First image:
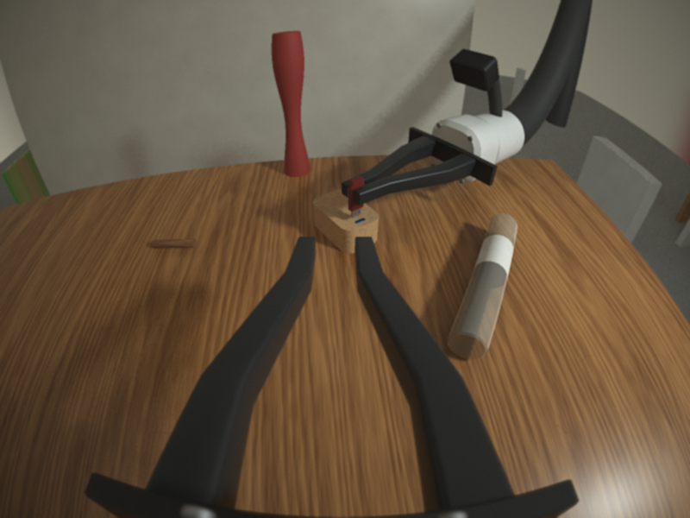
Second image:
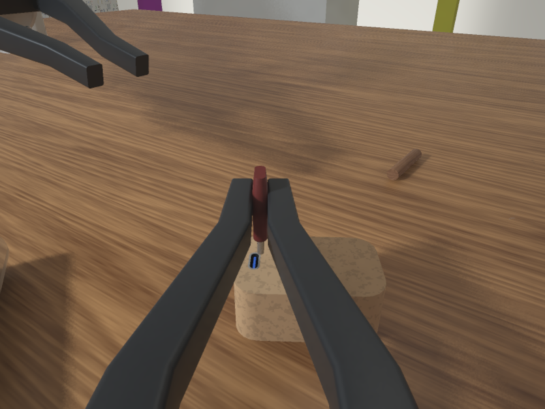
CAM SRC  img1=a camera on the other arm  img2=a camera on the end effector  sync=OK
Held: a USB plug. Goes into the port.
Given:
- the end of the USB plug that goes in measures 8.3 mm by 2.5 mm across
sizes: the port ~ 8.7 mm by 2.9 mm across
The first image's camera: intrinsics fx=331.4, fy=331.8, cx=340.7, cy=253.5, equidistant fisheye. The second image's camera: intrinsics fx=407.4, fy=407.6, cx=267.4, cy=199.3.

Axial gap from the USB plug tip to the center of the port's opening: 4 mm
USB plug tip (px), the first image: (356, 215)
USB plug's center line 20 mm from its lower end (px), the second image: (260, 200)
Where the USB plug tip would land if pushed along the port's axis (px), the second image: (260, 257)
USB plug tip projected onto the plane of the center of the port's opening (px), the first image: (355, 220)

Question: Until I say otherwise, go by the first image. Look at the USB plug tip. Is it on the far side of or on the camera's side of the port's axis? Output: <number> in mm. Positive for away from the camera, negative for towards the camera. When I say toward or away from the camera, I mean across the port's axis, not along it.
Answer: 1

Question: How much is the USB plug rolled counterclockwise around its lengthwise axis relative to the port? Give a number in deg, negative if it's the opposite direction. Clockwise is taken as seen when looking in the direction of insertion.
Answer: 2
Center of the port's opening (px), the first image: (359, 220)
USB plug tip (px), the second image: (260, 248)
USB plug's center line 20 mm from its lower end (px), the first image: (356, 192)
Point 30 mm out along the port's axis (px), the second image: (252, 188)
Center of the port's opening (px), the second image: (254, 260)
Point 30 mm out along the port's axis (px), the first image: (360, 186)
